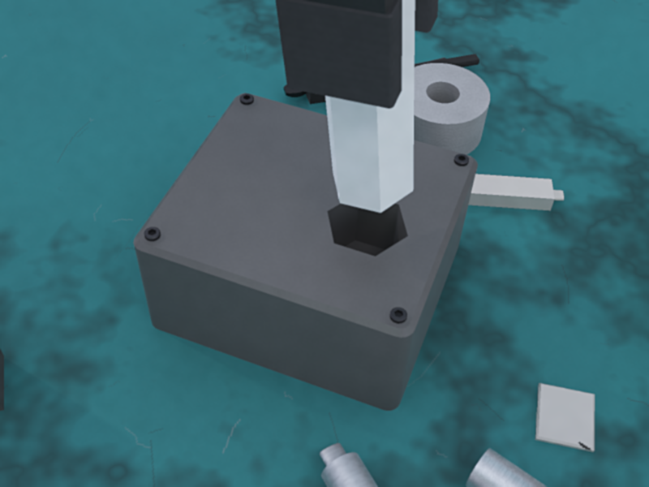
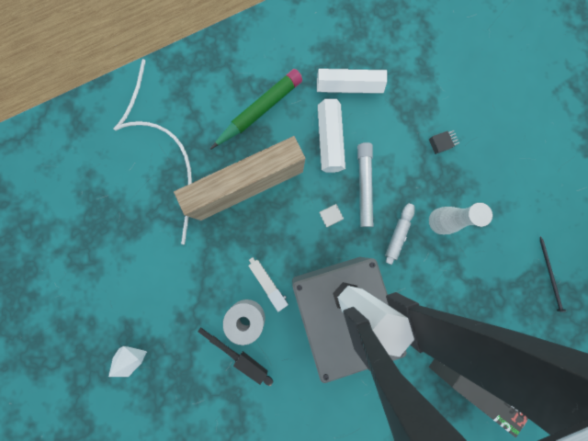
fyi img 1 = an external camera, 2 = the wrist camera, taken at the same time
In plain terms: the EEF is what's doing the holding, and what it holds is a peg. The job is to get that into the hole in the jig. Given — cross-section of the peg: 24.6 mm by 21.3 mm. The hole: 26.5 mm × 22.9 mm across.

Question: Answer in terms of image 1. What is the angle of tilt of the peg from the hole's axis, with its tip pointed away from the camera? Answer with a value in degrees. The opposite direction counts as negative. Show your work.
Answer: Tip at (372, 181)
20 mm back along its center line: (370, 131)
If it were straight, that would be at (377, 129)
The difference has a component of 1.6 px nearer to the camera
At about 2.47 px/mm, that's 1.6 / 2.47 = 0.6 mm
Its back end leans asin(0.6 / 20) = 2° that way, so its tip points further from the camera
=> 2

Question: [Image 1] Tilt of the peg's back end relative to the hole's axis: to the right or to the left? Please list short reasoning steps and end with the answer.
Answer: Tip at (372, 181)
20 mm back along its center line: (370, 131)
If it were straight, that would be at (377, 129)
The difference has a component of 7.6 px to the left
At about 3.67 px/mm, that's 7.6 / 3.67 = 2.1 mm
Its back end leans asin(2.1 / 20) = 6° that way, so its tip points to the right
=> left
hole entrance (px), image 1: (367, 223)
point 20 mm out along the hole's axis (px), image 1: (371, 177)
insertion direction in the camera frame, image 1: [-0.03, 0.65, 0.76]
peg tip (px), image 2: (352, 300)
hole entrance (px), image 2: (347, 296)
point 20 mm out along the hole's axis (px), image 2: (352, 301)
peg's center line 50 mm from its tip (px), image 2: (377, 321)
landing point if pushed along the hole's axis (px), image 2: (347, 296)
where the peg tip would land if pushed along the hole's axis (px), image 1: (367, 223)
